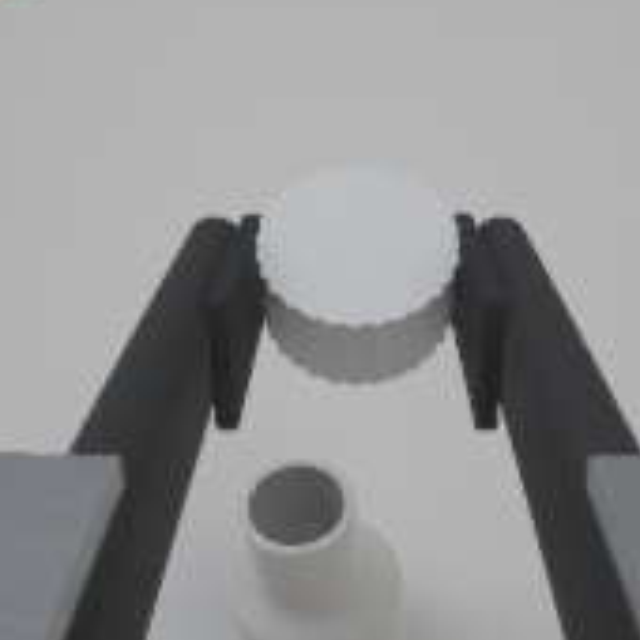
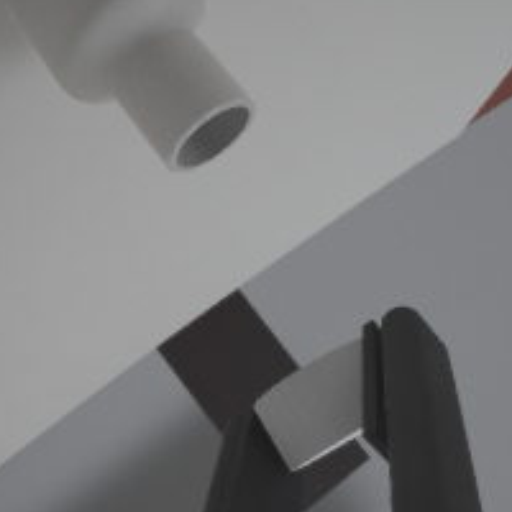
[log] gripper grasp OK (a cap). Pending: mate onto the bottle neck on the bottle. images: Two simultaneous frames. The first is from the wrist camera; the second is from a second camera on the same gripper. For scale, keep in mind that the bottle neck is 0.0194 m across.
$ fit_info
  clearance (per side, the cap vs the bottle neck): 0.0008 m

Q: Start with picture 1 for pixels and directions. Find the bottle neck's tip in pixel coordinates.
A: (296, 504)

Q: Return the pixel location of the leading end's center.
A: (357, 304)

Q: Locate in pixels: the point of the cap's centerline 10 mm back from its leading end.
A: (357, 256)

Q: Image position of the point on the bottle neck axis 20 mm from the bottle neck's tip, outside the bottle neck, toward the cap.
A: (280, 430)

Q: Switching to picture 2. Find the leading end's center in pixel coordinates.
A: (314, 372)

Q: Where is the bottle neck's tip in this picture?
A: (213, 137)

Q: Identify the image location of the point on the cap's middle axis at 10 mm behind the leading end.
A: (343, 421)

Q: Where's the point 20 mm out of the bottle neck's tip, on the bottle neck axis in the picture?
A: (281, 223)

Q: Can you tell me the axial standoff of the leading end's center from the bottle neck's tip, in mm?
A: 43 mm

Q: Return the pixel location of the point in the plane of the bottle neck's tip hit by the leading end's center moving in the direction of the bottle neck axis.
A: (171, 186)

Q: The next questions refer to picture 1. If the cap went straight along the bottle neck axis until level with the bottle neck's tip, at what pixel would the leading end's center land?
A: (375, 491)

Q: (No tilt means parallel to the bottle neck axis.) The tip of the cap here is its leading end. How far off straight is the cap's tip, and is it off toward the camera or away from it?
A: 10°, away from the camera

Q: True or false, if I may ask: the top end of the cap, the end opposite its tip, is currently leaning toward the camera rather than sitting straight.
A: True

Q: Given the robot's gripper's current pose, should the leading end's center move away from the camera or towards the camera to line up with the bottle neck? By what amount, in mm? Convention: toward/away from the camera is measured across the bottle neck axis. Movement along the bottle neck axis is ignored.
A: 0 mm

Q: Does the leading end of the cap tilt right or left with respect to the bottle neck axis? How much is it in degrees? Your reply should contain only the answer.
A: left, 2°

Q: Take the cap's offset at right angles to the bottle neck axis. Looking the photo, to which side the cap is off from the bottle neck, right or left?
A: Right

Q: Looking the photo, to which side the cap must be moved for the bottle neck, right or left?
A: Left

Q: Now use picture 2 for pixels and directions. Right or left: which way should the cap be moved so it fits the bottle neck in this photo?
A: right

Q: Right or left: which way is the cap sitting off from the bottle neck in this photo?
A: left
